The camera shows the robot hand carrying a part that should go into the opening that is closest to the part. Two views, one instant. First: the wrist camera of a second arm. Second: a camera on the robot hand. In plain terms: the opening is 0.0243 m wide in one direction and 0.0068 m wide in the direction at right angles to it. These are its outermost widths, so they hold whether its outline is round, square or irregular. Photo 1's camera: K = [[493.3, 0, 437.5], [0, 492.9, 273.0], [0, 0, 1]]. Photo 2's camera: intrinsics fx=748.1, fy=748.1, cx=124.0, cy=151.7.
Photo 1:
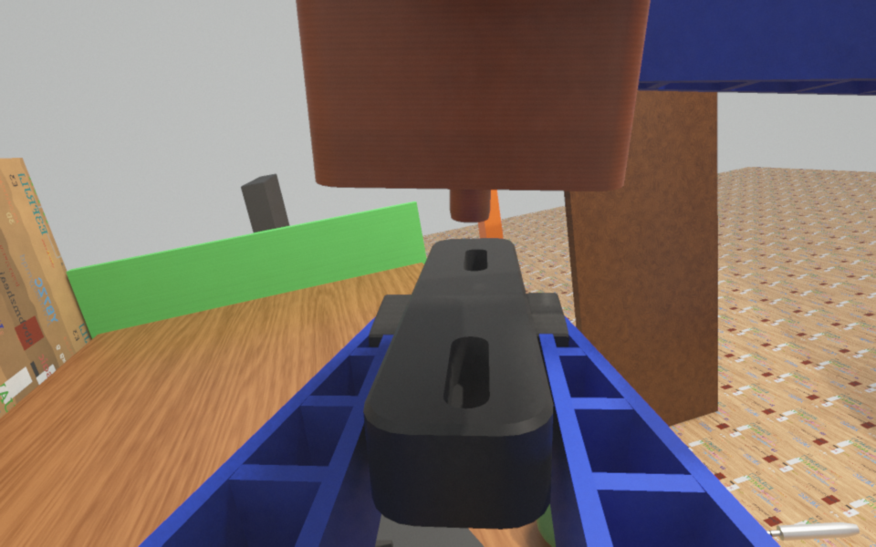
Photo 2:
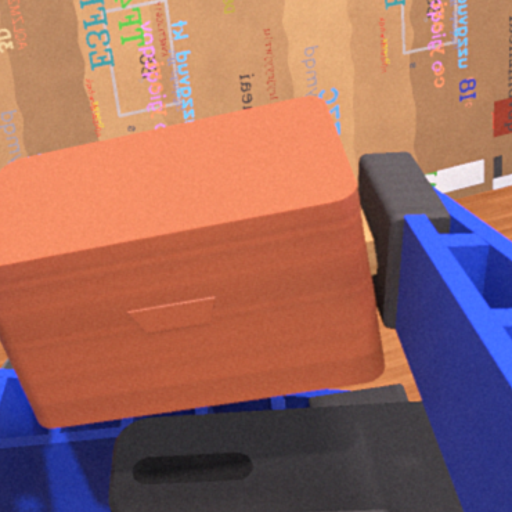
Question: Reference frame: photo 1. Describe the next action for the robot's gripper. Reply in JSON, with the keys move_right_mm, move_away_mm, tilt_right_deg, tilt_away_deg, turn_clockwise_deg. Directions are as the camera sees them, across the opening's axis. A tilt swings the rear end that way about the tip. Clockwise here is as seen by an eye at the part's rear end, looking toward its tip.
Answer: {"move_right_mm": -1.2, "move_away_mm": -6.8, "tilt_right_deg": -2, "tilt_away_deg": 7, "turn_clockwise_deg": 0}
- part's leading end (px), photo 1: (471, 201)
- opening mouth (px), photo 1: (468, 367)
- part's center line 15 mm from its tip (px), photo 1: (473, 103)
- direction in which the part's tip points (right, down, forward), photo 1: [0.01, 0.92, 0.40]
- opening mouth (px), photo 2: (191, 468)
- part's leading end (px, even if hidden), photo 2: (212, 371)
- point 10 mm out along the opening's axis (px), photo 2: (185, 432)
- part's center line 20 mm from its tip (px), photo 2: (187, 288)
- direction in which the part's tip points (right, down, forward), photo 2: [0.27, 0.85, 0.46]
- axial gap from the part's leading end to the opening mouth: 26 mm
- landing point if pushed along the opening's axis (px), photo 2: (226, 470)
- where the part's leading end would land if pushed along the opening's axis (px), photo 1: (475, 348)
